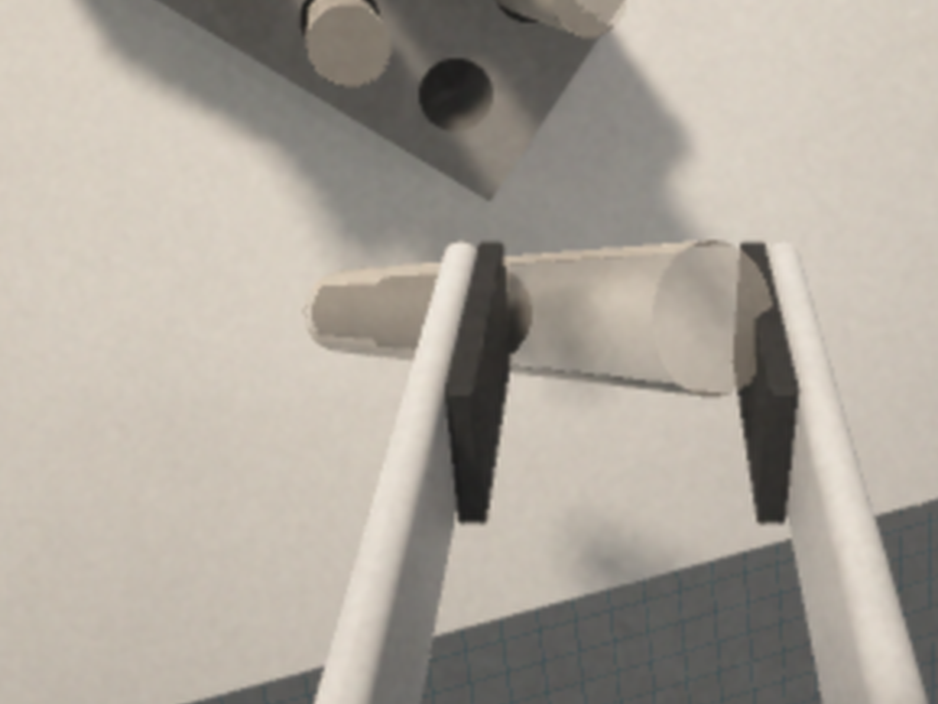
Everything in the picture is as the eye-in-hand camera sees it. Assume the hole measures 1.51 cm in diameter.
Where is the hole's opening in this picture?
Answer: [456, 95]
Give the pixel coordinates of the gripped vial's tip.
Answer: [342, 310]
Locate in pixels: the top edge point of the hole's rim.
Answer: [454, 57]
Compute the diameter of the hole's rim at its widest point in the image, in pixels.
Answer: 75 px
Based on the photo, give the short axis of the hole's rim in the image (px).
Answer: 74 px
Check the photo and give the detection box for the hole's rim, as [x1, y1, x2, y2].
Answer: [418, 57, 493, 131]
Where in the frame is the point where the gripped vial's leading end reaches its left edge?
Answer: [305, 315]
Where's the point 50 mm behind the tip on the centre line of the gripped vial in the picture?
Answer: [497, 313]
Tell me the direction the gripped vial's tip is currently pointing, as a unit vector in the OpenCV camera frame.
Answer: [-0.56, 0.11, 0.82]
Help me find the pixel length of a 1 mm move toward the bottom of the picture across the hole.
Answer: 4.9
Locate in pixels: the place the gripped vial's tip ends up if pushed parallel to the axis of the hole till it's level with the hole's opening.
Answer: [334, 214]
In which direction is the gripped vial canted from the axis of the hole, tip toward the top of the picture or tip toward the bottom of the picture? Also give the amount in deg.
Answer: down, 17 degrees
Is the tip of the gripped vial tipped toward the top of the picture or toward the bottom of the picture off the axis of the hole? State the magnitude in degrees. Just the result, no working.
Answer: down, 17 degrees
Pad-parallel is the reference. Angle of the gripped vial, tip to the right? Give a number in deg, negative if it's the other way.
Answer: -34
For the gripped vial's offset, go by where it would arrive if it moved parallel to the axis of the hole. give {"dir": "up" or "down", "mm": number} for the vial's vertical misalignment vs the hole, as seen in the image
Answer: {"dir": "down", "mm": 23.0}
